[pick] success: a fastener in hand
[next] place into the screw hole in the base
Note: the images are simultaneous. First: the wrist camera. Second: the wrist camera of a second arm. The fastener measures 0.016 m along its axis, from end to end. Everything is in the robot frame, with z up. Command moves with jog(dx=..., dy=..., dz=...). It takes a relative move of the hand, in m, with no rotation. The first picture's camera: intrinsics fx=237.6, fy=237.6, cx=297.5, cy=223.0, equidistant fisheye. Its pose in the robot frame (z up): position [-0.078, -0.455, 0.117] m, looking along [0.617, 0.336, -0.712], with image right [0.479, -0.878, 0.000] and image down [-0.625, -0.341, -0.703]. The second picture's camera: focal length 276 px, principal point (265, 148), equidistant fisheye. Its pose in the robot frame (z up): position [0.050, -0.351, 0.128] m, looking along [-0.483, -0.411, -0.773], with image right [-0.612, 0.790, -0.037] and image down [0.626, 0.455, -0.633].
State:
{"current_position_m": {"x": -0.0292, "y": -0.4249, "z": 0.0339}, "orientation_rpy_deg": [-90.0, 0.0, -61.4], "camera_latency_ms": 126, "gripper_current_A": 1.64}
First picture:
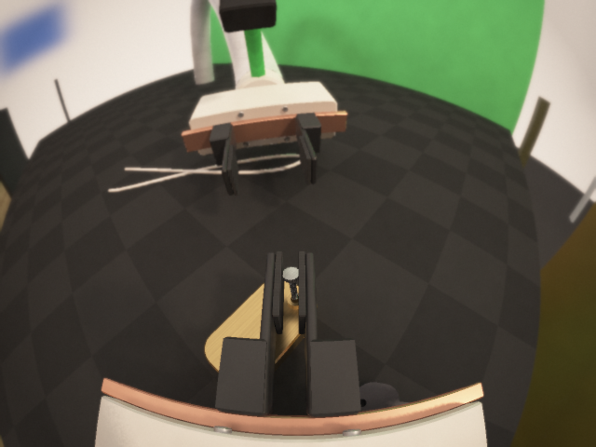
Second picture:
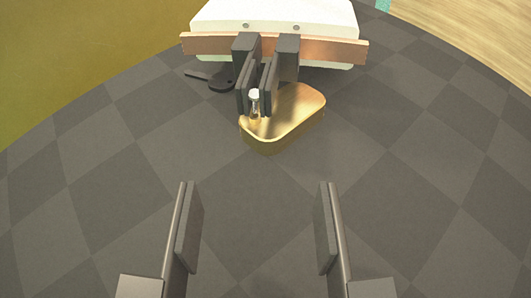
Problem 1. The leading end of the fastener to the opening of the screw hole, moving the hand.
jog(dx=0.0004, dy=0.0003, dz=-0.0026)
